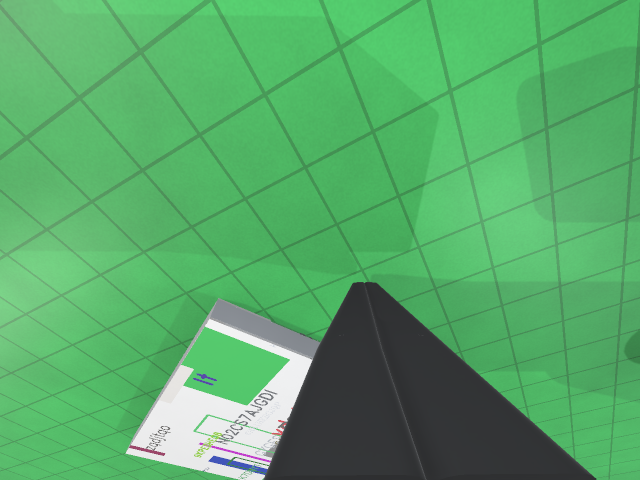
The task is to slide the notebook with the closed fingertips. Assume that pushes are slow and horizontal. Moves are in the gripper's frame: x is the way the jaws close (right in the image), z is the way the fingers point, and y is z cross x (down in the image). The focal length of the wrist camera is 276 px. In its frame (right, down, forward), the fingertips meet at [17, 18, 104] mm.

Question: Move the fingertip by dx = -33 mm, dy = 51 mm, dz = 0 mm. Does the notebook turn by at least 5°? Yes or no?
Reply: No

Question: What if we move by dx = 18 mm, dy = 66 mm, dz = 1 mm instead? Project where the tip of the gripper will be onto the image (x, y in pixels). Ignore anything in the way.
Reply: [386, 385]

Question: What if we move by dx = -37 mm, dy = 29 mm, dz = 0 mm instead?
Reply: [271, 339]
